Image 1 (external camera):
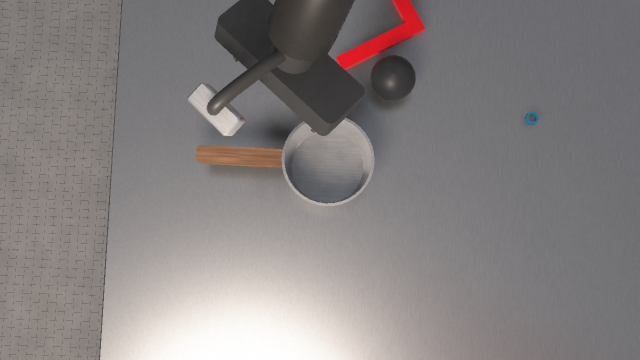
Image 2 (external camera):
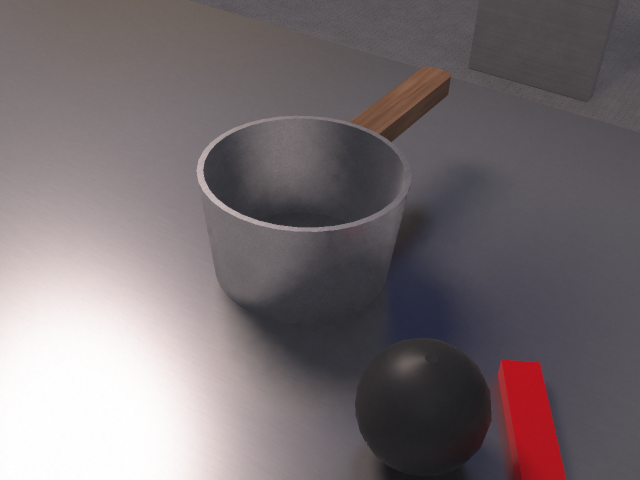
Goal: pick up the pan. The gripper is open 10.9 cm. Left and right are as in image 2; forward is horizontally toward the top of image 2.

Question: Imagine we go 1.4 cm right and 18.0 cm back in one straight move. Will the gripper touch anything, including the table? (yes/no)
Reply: no
